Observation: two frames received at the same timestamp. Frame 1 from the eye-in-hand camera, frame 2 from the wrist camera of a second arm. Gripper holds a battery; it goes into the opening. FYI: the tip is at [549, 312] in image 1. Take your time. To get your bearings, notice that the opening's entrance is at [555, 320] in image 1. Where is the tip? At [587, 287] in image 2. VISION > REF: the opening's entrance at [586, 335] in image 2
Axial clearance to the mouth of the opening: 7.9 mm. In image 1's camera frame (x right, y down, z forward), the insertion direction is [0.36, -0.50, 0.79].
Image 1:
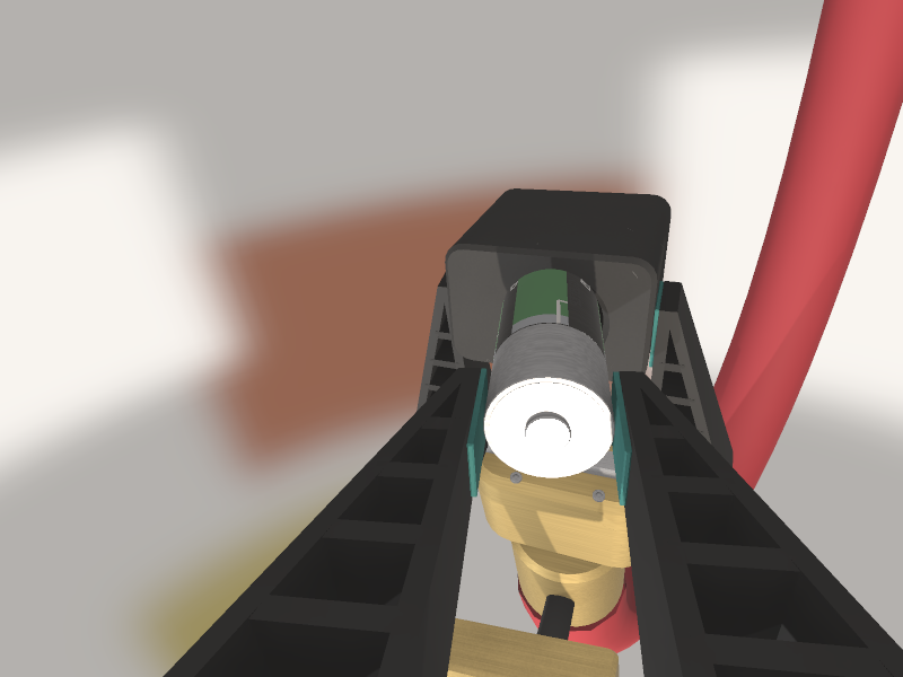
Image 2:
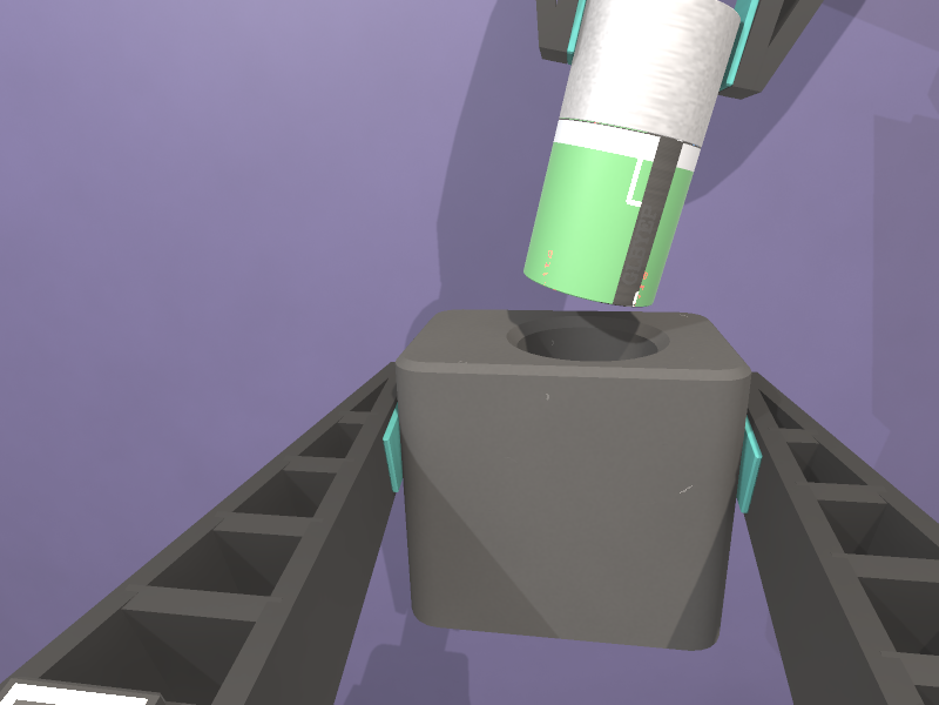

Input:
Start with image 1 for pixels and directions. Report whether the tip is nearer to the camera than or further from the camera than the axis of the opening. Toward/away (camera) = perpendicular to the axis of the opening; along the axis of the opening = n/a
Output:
nearer
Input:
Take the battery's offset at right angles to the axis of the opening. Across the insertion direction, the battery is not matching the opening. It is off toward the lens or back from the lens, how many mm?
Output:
Toward the lens, 6.6 mm.
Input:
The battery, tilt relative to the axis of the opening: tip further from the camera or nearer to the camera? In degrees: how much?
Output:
5 deg further
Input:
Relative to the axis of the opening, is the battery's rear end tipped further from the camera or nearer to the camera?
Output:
nearer
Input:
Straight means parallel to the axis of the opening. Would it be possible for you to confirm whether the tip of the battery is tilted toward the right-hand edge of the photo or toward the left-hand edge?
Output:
It is tilted toward the left-hand edge.
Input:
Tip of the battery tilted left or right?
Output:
Left
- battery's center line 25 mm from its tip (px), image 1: [548, 362]
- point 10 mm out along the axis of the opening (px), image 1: [547, 338]
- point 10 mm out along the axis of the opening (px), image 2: [588, 284]
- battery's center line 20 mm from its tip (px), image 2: [614, 184]
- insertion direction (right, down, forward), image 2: [0.02, 0.95, 0.30]
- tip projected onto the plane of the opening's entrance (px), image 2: [585, 326]
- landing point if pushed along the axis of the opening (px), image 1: [556, 299]
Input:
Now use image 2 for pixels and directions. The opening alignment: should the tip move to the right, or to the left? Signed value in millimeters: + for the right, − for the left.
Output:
+0.2
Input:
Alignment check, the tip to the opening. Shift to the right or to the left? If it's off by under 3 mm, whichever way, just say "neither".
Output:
neither
